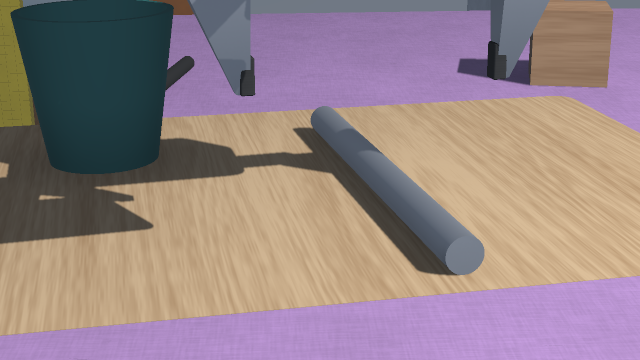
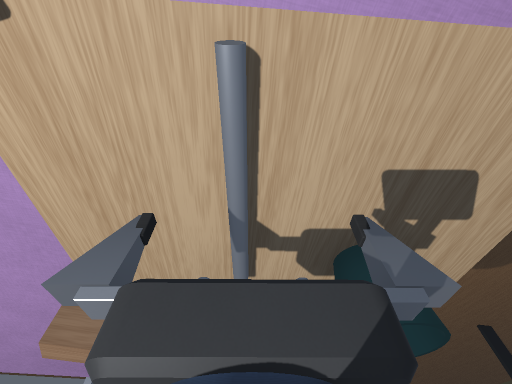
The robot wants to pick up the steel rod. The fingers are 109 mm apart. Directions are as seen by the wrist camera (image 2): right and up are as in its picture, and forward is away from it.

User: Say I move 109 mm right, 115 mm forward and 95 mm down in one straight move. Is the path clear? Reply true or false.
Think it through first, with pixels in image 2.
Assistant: Path of the gripper's tip: (253, 218) to (360, 298)
Height above the table: 60 mm to 31 mm
After 96 mm, a finger hits the cup at (413, 322).
Answer: false

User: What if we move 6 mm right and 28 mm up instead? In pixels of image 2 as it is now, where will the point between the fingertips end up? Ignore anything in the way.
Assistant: (263, 167)

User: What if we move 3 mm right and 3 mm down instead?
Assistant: (258, 224)

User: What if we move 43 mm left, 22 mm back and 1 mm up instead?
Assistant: (162, 220)

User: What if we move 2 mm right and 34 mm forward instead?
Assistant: (256, 213)

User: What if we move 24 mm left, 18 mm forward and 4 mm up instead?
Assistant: (215, 208)

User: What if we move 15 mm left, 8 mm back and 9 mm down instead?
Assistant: (225, 237)

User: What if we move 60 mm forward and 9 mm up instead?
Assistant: (254, 198)

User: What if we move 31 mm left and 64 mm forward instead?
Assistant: (216, 210)
